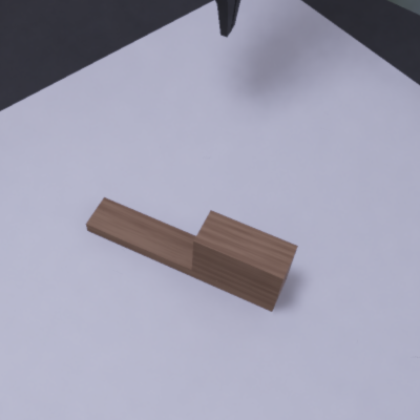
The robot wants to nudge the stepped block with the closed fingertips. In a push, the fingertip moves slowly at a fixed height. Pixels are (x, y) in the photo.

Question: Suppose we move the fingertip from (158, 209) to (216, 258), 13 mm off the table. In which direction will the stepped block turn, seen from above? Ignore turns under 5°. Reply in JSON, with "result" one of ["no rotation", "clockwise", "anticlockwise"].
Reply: {"result": "no rotation"}
